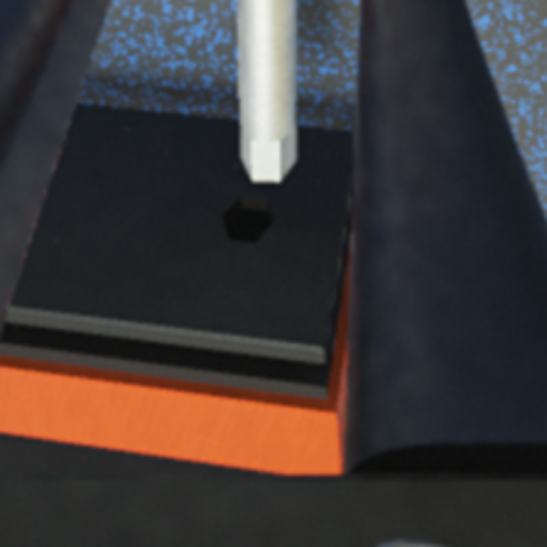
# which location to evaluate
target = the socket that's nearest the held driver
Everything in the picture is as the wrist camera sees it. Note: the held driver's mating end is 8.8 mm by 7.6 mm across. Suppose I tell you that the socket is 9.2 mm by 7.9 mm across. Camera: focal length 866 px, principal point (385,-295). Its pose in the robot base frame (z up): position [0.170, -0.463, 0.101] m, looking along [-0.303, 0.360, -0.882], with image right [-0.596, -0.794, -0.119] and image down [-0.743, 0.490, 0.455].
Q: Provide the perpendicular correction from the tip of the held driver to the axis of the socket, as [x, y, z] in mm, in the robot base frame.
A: [2.5, 3.5, 1.5]
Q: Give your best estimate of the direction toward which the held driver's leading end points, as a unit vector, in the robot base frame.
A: [-0.77, 0.63, 0.04]
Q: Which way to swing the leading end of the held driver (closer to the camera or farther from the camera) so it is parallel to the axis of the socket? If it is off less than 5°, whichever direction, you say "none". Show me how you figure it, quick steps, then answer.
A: Leading end at (269,161)
30 mm back along its center line: (267,25)
If it were straight, that would be at (254,30)
The difference has a component of 3.3 px farther from the camera
At about 5.19 px/mm, that's 3.3 / 5.19 = 0.6 mm
Its back end leans asin(0.6 / 30) = 1° that way, so its leading end points closer to the camera
So: none
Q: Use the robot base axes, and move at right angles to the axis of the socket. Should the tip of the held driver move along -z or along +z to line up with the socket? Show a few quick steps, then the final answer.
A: Move right ≈ -4.5 mm, along [-0.56, -0.75, -0.35]
Move farther from the camera ≈ 0.1 mm, along [0.21, 0.28, -0.94]
z: -4.5 × -0.35 + 0.1 × -0.94 = 1.5 mm
So: +z
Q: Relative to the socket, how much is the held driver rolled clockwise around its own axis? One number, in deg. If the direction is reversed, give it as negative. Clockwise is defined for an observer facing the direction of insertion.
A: -7
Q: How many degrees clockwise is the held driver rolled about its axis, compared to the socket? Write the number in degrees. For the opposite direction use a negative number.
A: -7
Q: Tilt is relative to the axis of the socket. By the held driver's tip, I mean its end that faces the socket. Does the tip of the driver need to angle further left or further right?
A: Further right
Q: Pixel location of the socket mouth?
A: (248,218)
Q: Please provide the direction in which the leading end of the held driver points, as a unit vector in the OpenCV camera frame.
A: [-0.05, 0.90, 0.43]
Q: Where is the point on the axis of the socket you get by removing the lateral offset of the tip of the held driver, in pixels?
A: (241,166)
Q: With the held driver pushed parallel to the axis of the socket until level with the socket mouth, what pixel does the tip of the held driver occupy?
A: (274,213)
